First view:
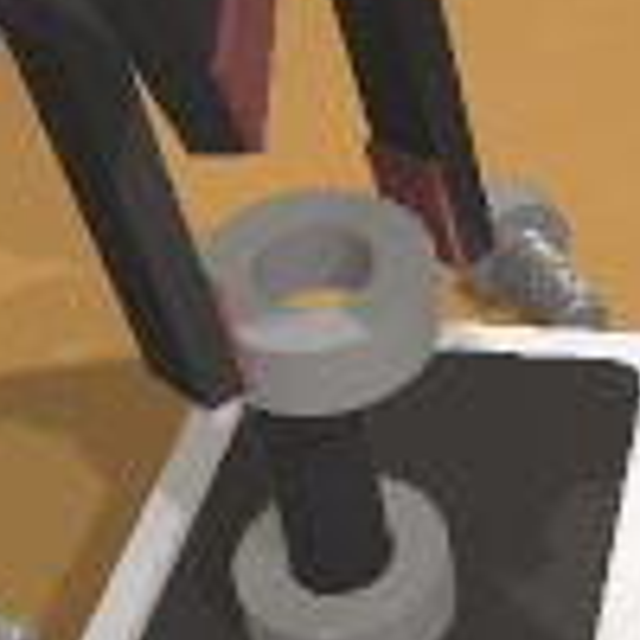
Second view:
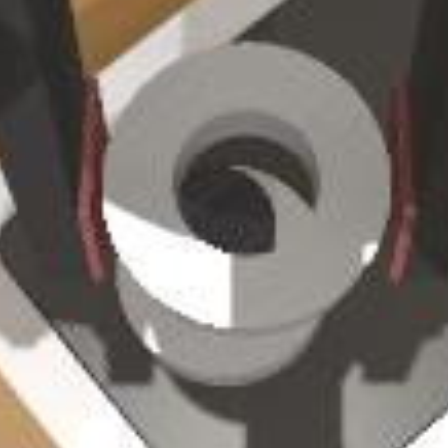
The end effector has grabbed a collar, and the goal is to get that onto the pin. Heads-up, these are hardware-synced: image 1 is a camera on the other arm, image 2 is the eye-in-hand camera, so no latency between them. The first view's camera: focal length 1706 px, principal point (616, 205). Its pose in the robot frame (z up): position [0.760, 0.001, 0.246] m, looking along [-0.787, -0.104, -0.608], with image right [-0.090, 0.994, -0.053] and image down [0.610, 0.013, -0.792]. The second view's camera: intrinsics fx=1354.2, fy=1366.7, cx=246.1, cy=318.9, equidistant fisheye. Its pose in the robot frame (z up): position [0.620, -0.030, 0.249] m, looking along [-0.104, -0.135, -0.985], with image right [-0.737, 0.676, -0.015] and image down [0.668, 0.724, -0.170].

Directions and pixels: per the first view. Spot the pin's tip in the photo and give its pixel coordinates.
(310, 416)

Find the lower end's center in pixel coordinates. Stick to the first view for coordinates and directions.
(322, 330)

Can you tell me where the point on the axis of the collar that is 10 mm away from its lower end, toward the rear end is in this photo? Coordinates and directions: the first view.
(314, 274)

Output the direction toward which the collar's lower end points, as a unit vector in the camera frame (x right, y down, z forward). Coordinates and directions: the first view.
[-0.01, 0.77, 0.64]

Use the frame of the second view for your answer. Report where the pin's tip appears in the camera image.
(216, 223)

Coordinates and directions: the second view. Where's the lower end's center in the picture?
(246, 202)

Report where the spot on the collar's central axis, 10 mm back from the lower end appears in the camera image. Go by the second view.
(246, 185)

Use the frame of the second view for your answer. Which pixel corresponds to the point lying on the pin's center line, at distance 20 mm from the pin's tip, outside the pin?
(209, 180)

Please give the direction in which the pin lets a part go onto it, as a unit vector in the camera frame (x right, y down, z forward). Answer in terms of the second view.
[0.02, 0.17, 0.99]

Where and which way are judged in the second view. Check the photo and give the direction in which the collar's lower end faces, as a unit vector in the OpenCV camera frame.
[0.00, 0.10, 1.00]

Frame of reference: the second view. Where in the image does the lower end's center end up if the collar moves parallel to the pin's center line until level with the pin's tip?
(248, 229)

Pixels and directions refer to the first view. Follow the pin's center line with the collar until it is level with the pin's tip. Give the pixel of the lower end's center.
(338, 404)

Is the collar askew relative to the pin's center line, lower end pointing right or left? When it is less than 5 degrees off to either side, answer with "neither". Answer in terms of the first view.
neither

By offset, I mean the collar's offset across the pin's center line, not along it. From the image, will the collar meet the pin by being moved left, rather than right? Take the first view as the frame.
Yes

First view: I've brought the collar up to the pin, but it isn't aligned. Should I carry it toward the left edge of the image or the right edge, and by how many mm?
The left edge, 4.1 mm

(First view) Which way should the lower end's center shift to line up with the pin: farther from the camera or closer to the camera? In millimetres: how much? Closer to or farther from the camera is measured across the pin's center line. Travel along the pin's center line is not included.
Closer, 1.0 mm

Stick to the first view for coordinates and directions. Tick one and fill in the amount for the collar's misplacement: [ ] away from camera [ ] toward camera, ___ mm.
Away from camera, 1.0 mm
